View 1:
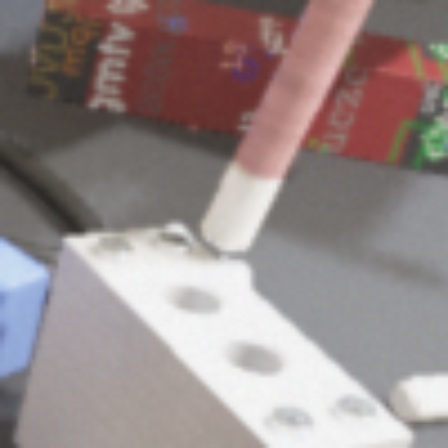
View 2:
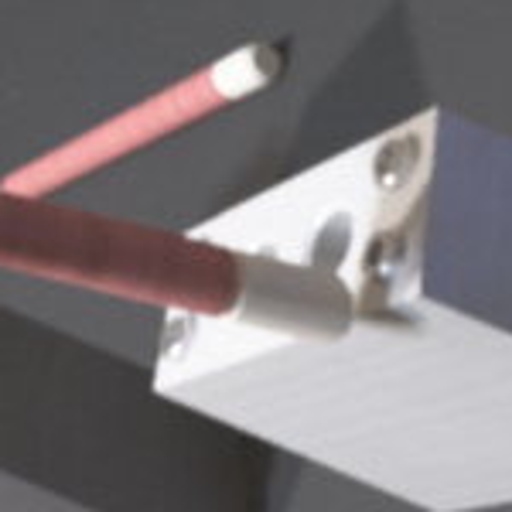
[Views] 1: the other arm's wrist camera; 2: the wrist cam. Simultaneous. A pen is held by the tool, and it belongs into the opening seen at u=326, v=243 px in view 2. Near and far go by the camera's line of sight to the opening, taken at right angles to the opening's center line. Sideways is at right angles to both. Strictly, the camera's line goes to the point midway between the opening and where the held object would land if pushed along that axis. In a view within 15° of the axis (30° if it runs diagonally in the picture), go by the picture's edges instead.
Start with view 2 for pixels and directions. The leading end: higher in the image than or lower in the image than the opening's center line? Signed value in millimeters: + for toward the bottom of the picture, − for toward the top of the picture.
6.0

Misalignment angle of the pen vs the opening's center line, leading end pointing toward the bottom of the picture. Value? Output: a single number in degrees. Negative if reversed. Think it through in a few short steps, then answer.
Leading end at [340, 311]
30 mm back along its center line: [56, 241]
If it were straight, that would be at [66, 194]
The difference has a component of 47.1 px toward the bottom of the picture
At about 10.02 px/mm, that's 47.1 / 10.02 = 4.7 mm
Its rear end leans asin(4.7 / 30) = 9° that way, so its leading end points toward the top of the picture
Answer: -9

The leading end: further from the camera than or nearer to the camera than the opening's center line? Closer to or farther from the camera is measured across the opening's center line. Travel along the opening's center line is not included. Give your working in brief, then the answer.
View 2: leading end at [340, 311], opening at [326, 243]
View 1: leading end at [222, 241], opening at [191, 295]
Let g be the gap along the axis, d the offset away from view 2's camera, and s the offset downward in view 2
s ≈ 6.0 mm
In view 2 it looks -3.3 mm out along the axis: 0.9 g + 0.44 d - 0.01 s = -3.3
In view 1 it looks 9.1 mm out along the axis: 0.87 g - 0.47 d + 0.14 s = 9.1
Solving: g = 2.6 mm, d = -12.7 mm
Answer: Nearer

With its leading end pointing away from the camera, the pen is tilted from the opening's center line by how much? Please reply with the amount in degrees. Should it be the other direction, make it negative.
2
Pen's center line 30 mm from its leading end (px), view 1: [310, 61]
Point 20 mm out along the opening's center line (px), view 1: [228, 173]
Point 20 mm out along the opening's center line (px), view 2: [157, 170]
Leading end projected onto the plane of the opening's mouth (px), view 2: [364, 322]
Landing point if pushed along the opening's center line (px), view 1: [217, 255]
